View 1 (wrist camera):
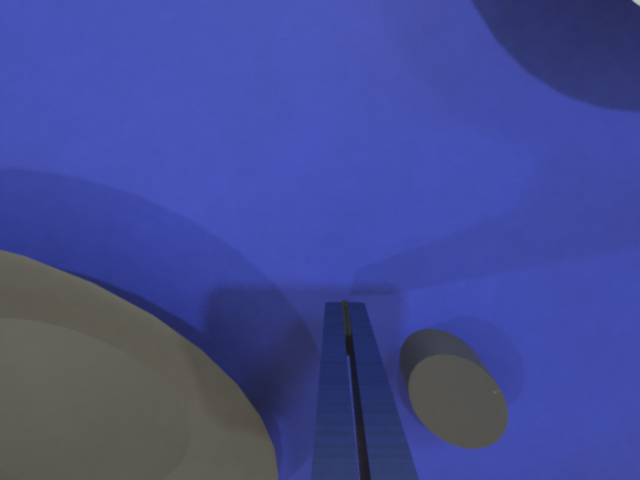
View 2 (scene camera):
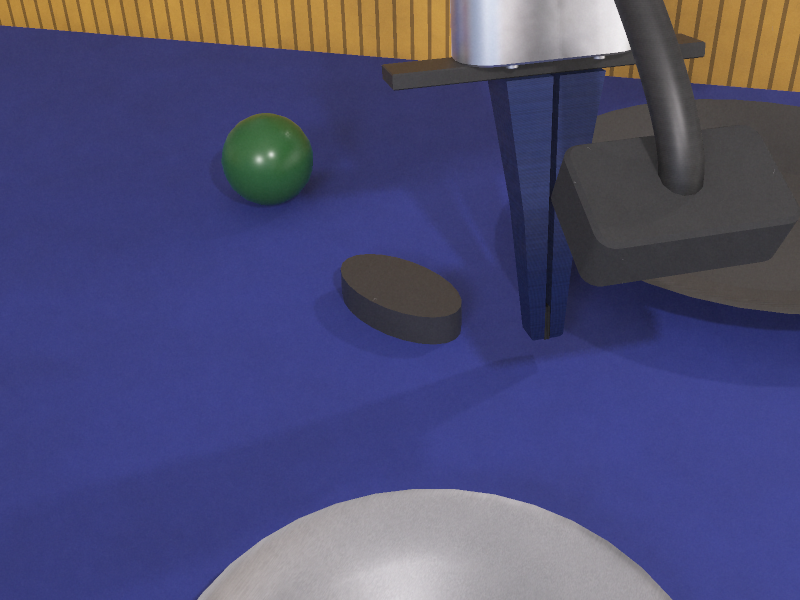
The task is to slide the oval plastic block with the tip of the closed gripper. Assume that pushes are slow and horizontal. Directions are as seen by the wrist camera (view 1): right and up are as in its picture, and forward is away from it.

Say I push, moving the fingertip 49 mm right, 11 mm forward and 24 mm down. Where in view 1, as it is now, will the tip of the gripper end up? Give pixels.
(458, 360)

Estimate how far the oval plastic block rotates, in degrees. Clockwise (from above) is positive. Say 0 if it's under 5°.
21
